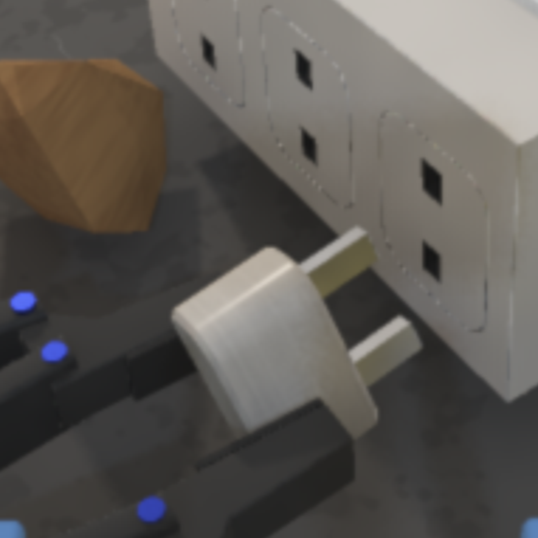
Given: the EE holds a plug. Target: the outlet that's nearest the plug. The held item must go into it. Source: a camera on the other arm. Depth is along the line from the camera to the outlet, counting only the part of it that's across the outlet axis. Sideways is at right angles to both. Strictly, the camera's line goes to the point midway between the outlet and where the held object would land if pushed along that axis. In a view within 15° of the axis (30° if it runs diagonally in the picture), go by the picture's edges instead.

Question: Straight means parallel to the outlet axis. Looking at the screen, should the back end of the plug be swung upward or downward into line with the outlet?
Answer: upward
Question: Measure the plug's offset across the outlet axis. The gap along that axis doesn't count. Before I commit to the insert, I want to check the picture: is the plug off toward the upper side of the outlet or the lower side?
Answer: It's off toward the lower side in the picture.
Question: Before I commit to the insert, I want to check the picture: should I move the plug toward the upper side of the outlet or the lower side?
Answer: Move it toward the upper side in the picture.
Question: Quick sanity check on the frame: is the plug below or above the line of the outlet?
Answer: Below
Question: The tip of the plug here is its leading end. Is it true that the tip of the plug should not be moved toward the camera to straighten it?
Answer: Yes
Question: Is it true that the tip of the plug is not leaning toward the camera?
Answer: No
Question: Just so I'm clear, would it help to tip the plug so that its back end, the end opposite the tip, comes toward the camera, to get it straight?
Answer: Yes
